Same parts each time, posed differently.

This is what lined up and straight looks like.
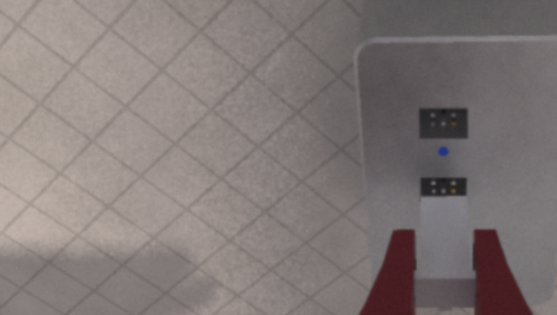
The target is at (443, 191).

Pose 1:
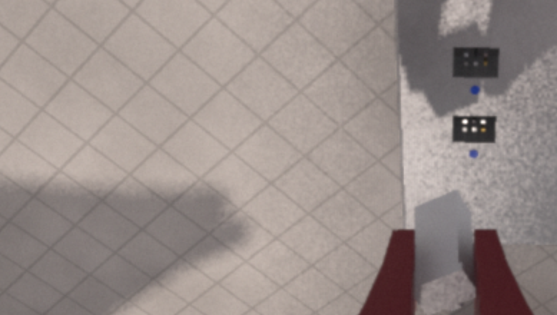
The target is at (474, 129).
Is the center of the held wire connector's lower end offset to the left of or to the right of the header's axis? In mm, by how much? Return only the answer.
Left, 5.7 mm

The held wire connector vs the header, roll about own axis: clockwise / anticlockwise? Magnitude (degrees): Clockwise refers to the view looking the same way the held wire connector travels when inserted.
Anticlockwise, 28 deg

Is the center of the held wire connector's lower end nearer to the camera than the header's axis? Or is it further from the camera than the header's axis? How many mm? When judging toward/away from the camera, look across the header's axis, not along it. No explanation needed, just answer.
Further, 4.0 mm
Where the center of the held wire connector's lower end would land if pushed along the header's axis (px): (447, 143)
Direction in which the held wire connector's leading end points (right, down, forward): [0.02, -0.60, 0.80]

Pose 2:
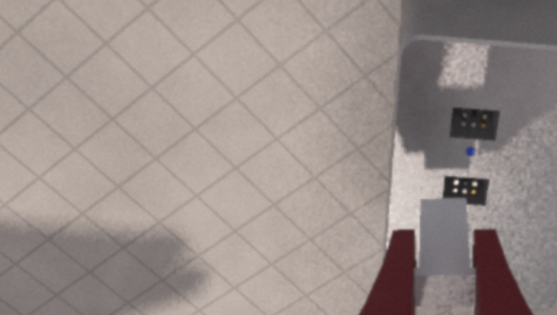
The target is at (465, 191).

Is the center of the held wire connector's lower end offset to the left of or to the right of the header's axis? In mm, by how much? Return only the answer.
Left, 4.7 mm

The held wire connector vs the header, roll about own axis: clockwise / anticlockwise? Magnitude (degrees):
Anticlockwise, 6 deg

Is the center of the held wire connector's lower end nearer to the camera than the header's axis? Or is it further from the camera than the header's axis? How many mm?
Nearer, 3.1 mm
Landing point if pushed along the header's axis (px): (442, 179)
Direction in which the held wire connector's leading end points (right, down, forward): [0.01, -0.56, 0.83]

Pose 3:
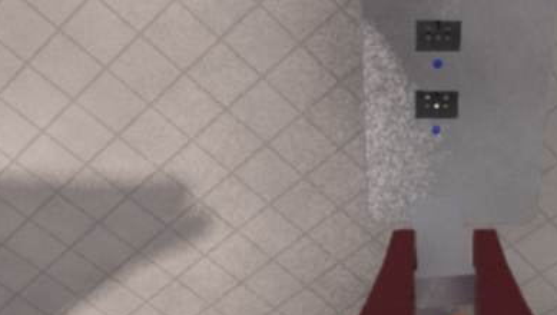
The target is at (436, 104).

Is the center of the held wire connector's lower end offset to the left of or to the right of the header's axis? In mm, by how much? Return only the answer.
Left, 0.3 mm

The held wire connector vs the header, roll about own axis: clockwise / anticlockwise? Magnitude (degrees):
Anticlockwise, 3 deg

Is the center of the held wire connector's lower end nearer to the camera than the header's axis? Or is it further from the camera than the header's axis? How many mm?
Further, 8.8 mm
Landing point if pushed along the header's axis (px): (435, 139)
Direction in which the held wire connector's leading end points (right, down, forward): [-0.06, -0.57, 0.82]

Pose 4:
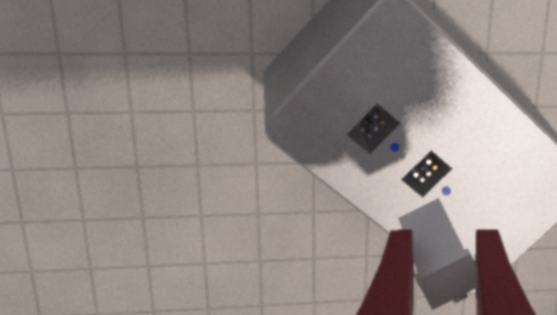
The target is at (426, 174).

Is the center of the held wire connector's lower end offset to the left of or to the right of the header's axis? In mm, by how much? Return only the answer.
Left, 3.9 mm

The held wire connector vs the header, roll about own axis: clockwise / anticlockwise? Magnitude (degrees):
Clockwise, 21 deg
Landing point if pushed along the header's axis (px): (409, 180)
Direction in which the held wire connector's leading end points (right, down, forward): [-0.18, -0.42, 0.89]

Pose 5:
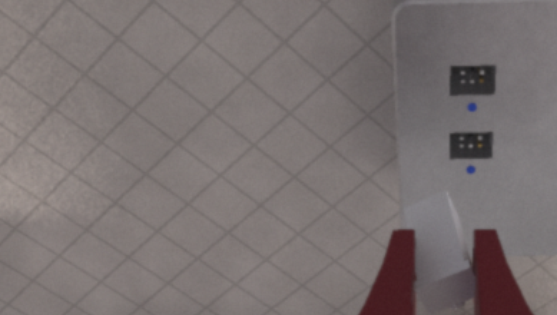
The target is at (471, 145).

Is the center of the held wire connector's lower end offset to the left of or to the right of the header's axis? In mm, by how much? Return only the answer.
Left, 9.3 mm

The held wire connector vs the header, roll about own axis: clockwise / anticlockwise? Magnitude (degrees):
Anticlockwise, 22 deg
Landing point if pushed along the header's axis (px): (428, 147)
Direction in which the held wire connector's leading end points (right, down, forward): [-0.12, -0.58, 0.81]

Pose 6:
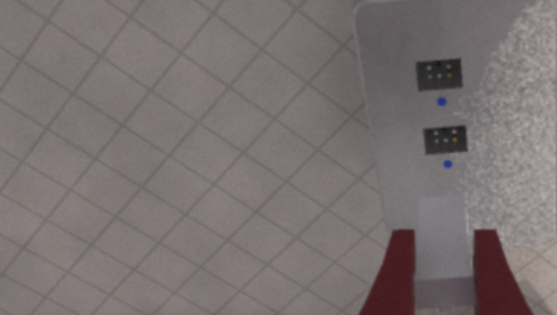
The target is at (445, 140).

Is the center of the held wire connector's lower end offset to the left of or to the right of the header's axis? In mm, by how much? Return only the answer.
Left, 0.9 mm

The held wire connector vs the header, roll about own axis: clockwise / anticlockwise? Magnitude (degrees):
0 deg

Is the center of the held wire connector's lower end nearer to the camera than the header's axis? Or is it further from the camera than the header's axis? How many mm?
Further, 1.1 mm
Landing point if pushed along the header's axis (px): (441, 144)
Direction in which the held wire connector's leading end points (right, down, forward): [0.02, -0.60, 0.80]

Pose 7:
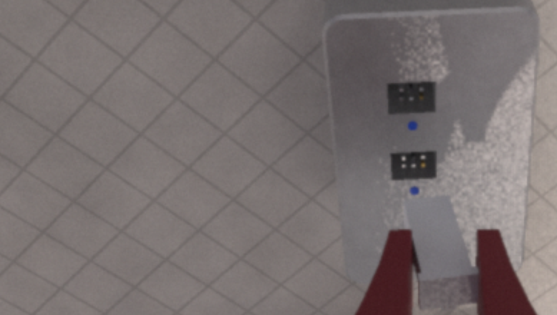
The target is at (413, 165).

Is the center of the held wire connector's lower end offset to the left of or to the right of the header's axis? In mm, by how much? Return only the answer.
Right, 1.6 mm

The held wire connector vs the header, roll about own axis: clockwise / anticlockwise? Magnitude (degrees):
0 deg

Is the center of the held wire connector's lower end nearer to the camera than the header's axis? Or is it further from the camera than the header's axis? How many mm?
Further, 2.3 mm
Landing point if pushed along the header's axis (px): (422, 174)
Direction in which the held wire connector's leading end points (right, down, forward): [-0.16, -0.59, 0.79]
